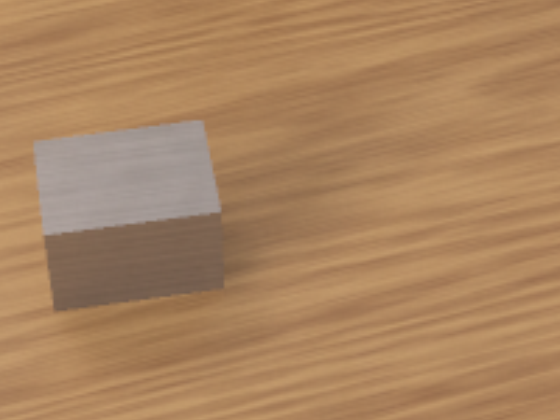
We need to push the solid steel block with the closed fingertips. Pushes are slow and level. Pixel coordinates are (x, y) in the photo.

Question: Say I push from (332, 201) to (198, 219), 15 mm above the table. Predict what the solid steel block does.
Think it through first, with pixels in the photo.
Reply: In the photo, it goes mostly left.
The center of mass is at (128, 215). Projected to the push's height, it's at (127, 198).
The push's line passes below the center of mass.
Pushing left, below the center of mass, turns it clockwise.
Answer: It slides, and turns clockwise by about 5° (seen from above).
